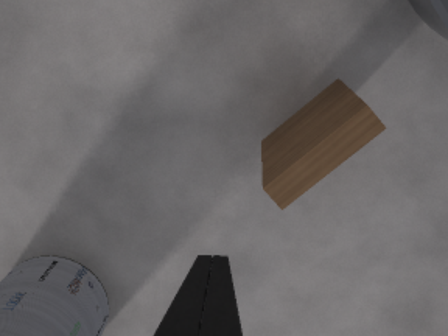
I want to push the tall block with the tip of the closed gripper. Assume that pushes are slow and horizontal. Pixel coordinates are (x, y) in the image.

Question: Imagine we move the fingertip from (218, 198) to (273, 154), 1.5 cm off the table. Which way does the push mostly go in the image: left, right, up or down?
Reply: right

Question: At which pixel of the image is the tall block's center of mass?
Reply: (313, 135)

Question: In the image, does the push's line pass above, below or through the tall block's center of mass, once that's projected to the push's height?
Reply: Through it

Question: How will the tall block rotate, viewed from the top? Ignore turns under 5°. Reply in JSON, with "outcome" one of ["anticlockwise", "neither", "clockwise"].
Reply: {"outcome": "neither"}
